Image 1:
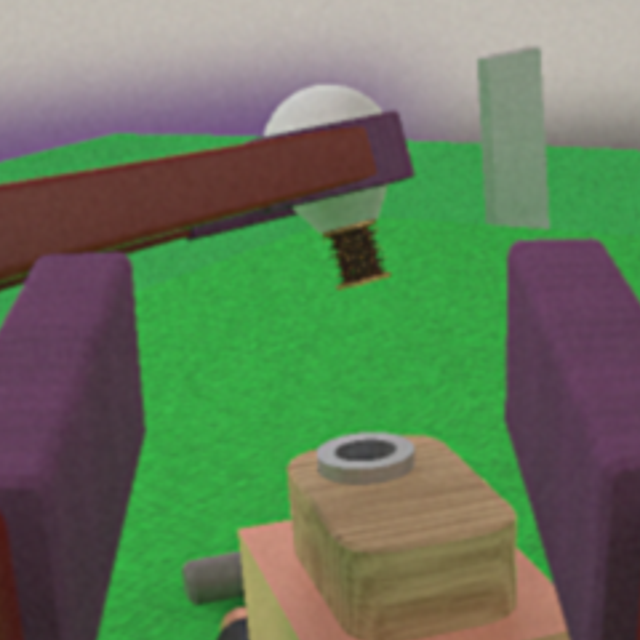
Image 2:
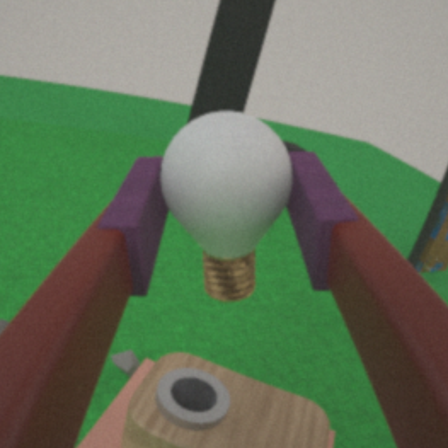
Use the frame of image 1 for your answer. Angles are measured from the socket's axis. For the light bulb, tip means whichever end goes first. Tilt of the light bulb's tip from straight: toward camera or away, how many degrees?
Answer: Toward, 13°

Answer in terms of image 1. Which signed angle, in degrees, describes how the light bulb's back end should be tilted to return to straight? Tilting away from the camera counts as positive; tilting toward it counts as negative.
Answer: -13°

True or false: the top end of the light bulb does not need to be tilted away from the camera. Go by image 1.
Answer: True

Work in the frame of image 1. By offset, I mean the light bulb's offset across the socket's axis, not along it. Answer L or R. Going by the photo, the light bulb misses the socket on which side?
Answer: R

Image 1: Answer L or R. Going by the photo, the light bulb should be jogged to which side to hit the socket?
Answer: L

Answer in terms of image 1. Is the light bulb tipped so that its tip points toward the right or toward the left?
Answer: Its tip points toward the right.

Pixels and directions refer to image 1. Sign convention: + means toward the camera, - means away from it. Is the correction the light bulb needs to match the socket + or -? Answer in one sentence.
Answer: The correction is +.

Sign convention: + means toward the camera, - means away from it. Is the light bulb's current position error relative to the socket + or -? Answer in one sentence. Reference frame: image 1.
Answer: The error is -.
